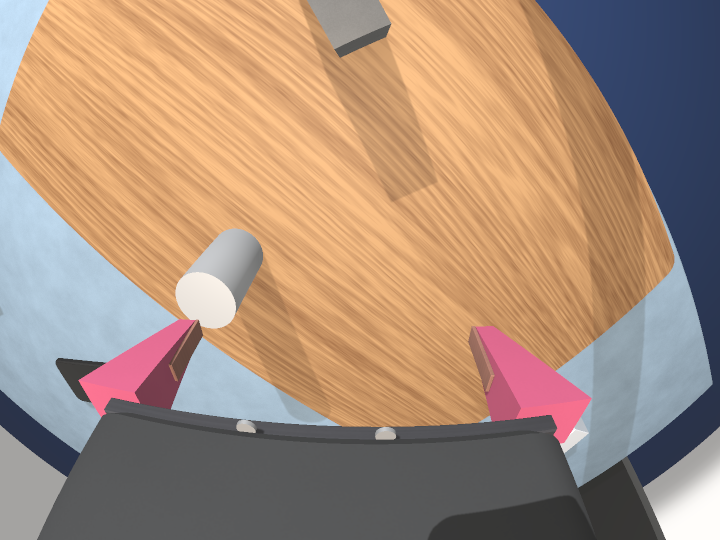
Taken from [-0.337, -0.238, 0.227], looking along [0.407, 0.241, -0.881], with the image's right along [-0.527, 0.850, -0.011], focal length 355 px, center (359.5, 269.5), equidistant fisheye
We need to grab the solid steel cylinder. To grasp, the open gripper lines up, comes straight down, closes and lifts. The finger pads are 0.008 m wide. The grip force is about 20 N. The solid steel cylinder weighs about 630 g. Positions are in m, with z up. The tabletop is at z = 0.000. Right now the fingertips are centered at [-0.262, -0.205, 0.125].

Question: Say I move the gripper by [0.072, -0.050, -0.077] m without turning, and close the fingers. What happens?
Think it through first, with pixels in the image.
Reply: Open fingertips: [152, 293] and [296, 299]
Their height above the table: 0.048 m
Way in: clear.
The fingers overlap it by 0.018 m from their tips.
Width at the pads: 0.038 m
Once gripped, the pads press on it about 15° from head-on.
Weight: about 630 g
Center of mass: [222, 274], 0.008 m horizontally from the middle of where it's gripped
The pads can hold that.
Answer: It's held firmly, and lifts cleanly.
